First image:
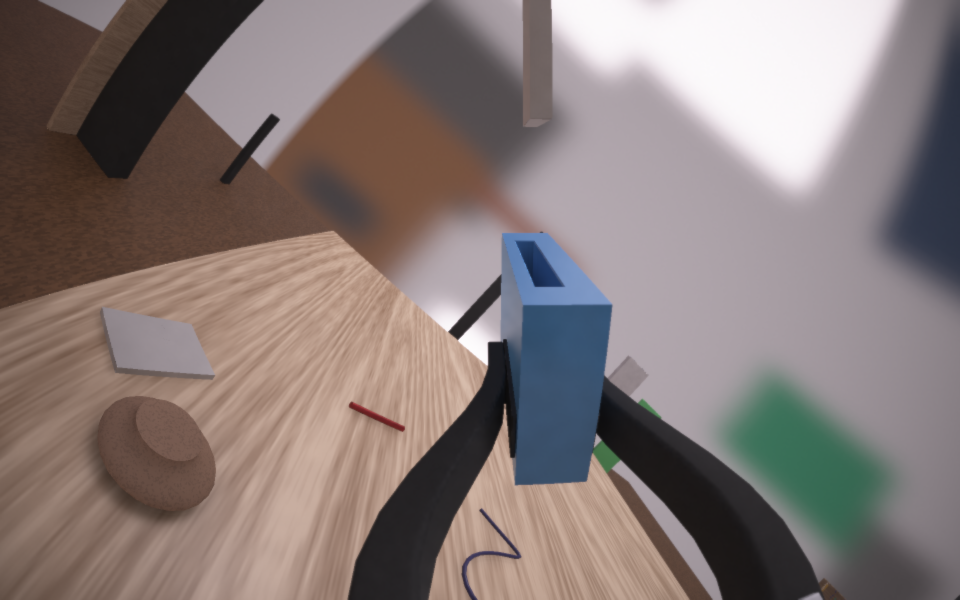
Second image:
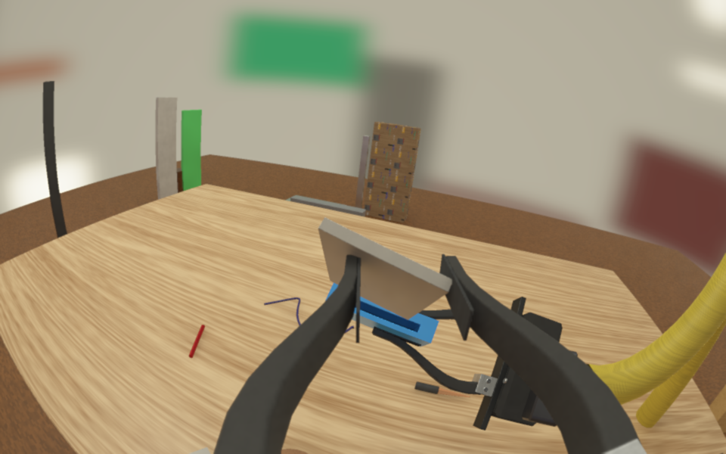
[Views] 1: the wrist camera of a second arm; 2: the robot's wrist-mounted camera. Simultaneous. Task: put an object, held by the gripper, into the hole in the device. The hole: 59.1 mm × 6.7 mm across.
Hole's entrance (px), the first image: [534, 258]
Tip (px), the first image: [534, 123]
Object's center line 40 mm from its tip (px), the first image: [534, 5]
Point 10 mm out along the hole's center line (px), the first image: [535, 225]
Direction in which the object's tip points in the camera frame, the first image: [0.00, 0.93, 0.36]
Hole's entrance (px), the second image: [384, 315]
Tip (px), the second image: [370, 296]
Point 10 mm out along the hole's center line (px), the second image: [384, 313]
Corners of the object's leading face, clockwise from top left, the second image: [334, 273], [411, 312], [408, 319], [330, 280]
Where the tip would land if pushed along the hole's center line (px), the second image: [369, 308]
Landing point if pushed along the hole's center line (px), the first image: [532, 249]

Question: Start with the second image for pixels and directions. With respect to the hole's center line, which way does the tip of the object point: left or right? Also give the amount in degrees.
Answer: Left, 3°

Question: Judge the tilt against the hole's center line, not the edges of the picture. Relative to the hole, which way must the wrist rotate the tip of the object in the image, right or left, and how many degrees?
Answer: Right, 3 degrees

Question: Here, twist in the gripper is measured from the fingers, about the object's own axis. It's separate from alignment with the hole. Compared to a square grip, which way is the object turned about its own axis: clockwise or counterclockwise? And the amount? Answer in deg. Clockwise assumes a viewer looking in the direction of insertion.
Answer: Clockwise, 26°

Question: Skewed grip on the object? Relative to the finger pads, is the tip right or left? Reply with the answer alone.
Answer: Left

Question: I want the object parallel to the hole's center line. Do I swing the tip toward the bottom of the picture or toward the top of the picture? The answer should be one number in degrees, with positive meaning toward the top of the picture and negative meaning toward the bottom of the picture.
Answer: -1

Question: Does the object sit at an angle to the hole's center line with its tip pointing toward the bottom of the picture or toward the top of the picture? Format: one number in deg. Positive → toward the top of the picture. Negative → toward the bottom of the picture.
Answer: +1

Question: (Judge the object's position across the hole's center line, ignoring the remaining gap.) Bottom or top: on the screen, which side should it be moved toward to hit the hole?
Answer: bottom

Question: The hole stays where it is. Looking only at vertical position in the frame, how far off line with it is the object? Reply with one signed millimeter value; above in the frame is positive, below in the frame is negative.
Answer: +5.8 mm

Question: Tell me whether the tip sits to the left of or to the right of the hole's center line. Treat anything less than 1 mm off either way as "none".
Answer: Left

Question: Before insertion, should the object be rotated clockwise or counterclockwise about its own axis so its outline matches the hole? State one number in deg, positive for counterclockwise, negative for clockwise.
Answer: +4

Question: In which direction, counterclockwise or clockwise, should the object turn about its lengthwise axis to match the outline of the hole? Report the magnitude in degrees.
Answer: Counterclockwise, 4°

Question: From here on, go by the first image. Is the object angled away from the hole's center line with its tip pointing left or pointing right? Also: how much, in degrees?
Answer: 0°
